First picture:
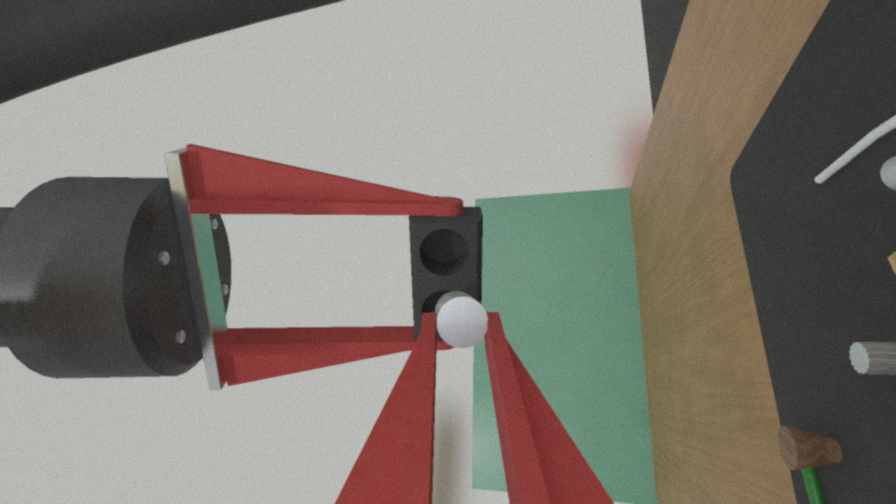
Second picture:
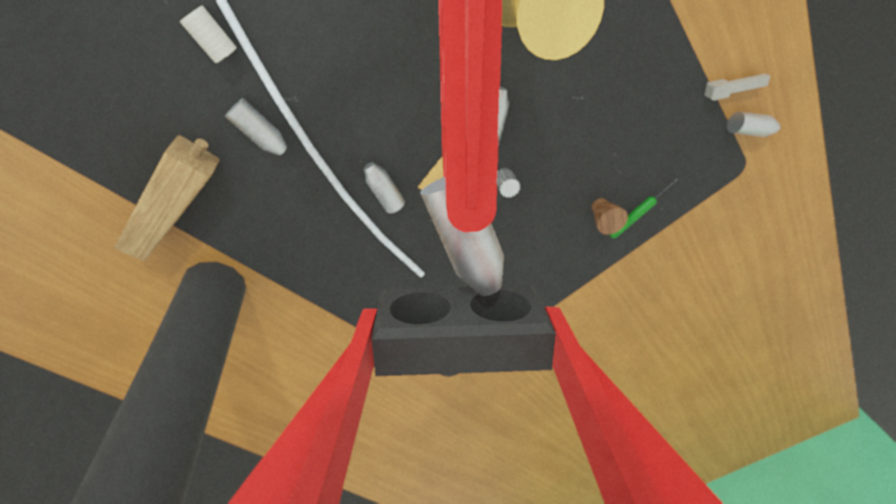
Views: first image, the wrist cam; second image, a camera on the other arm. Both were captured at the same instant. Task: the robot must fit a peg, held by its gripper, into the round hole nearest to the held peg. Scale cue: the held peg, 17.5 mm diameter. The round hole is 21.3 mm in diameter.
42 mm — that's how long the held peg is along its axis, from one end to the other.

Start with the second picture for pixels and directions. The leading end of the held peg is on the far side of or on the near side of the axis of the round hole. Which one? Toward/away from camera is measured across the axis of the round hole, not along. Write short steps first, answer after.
The second picture: tip at (490, 288), round hole at (500, 304)
The first picture: tip at (454, 309), round hole at (445, 311)
Let g be the gap along the axis, d the offset away from the second picture's camera, and s the offset to the right in the second picture
s ≈ -3.8 mm
In the second picture it looks 5.4 mm out along the axis: 0.86 g + 0.51 d + 0.01 s = 5.4
In the first picture it looks 4.1 mm across the axis (right is positive): 0.99 d - 0.15 s = 4.1
Solving: g = 4.2 mm, d = 3.6 mm
=> far side
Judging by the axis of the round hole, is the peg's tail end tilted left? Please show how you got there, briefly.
Tip at (490, 288)
20 mm back along its center line: (469, 240)
If it were straight, that would be at (491, 236)
The difference has a component of 22.1 px left
At about 2.96 px/mm, that's 22.1 / 2.96 = 7.5 mm
Its tail end leans asin(7.5 / 20) = 22° that way, so its tip points right
=> yes
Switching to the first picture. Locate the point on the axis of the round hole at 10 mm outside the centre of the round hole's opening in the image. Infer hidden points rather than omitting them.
(445, 322)
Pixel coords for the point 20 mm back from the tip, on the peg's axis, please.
(457, 315)
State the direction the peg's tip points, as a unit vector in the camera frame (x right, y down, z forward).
[-0.05, 0.02, 1.00]
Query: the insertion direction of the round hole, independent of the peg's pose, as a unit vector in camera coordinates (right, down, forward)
[-0.01, -0.35, 0.94]
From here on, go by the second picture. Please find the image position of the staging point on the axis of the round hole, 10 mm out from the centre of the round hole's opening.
(501, 279)
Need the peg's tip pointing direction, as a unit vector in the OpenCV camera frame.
[0.38, 0.86, 0.35]
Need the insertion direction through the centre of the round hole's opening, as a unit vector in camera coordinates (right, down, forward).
[0.01, 0.91, 0.41]
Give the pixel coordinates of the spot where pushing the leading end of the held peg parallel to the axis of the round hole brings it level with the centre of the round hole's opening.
(489, 299)
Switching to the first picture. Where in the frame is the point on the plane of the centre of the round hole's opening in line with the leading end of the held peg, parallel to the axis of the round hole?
(454, 305)
